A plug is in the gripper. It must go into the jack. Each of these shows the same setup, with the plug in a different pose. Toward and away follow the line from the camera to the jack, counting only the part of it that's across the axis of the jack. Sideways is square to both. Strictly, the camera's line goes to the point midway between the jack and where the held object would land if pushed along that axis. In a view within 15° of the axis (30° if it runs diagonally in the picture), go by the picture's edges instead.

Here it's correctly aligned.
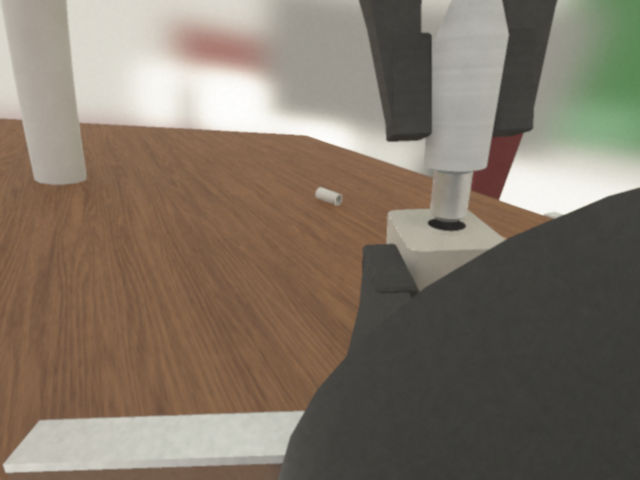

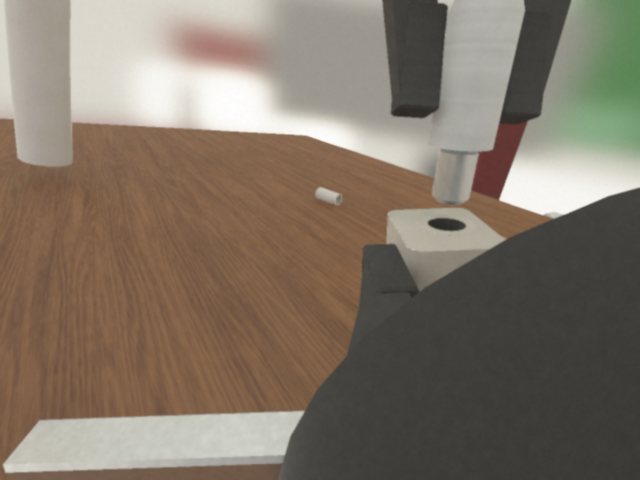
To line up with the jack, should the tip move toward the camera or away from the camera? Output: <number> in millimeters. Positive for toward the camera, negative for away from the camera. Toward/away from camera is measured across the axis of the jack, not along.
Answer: 0.2
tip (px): (449, 201)

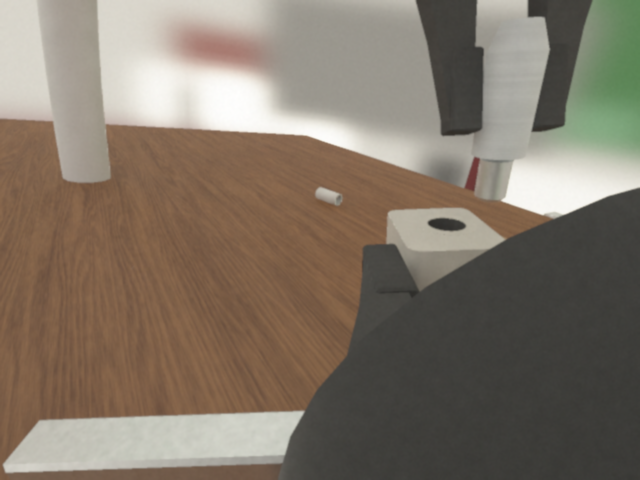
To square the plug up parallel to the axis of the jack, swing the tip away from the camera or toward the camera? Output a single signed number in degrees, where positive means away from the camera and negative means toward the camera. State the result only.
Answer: -1
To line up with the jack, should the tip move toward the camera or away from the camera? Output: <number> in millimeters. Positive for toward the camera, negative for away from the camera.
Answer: 25.5
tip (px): (489, 199)

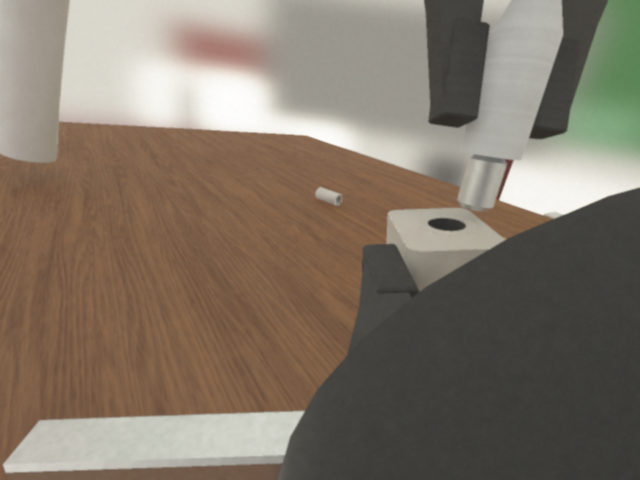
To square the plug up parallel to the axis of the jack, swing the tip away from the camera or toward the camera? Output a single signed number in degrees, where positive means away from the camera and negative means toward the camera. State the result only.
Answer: 8
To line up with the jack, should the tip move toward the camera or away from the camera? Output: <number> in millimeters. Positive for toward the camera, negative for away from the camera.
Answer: 5.4
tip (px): (473, 208)

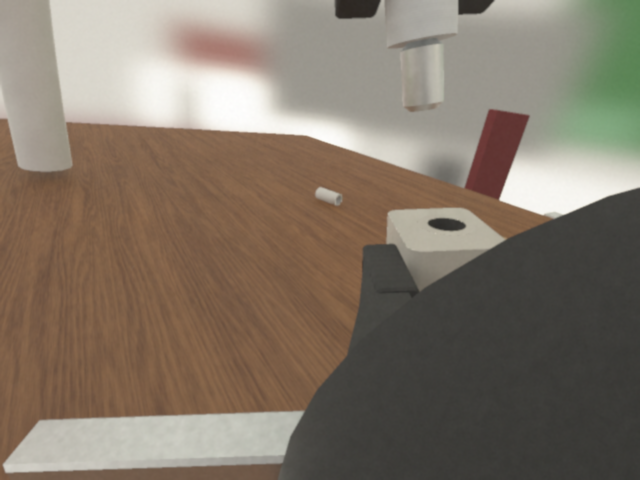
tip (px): (423, 109)

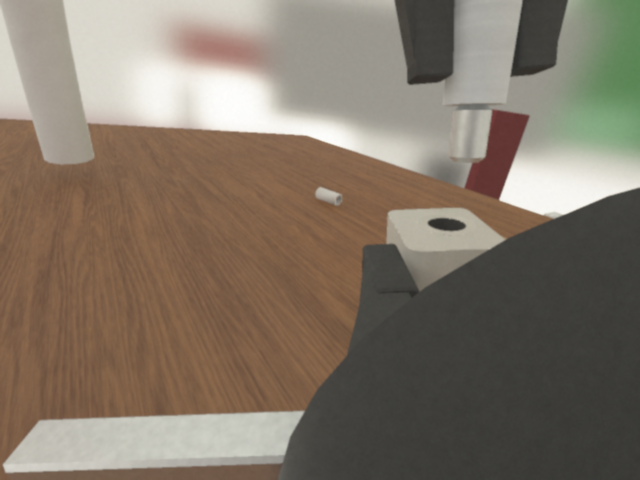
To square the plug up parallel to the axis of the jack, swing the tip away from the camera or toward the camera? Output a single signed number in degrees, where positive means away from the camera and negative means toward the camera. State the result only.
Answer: 6
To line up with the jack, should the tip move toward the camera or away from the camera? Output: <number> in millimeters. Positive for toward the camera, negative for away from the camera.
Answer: 8.1
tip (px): (465, 161)

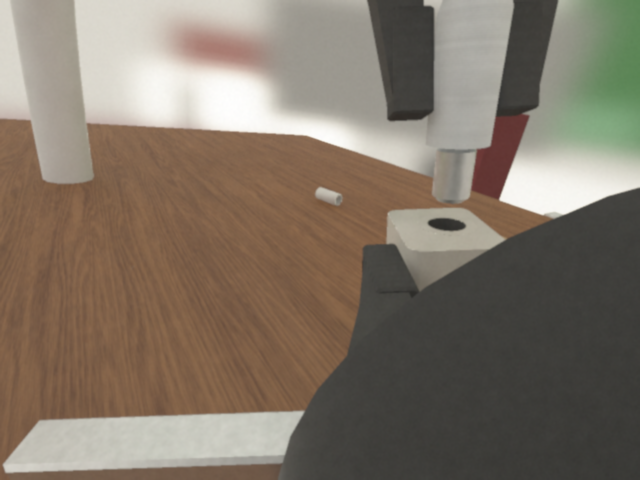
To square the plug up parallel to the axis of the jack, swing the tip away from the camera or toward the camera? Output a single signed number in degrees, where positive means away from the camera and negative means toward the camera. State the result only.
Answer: 0
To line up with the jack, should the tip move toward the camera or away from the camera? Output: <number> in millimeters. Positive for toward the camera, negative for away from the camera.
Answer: 0.0
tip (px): (449, 199)

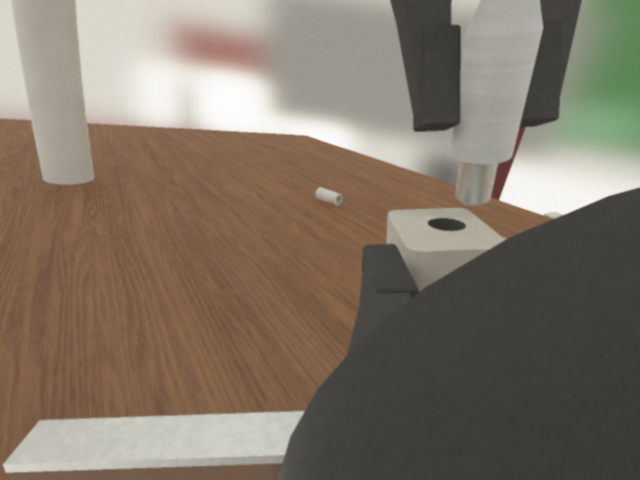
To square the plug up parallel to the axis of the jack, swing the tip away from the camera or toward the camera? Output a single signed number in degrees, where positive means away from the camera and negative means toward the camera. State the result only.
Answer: -12
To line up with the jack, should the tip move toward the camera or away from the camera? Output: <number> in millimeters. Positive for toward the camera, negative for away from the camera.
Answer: 10.5
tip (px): (471, 200)
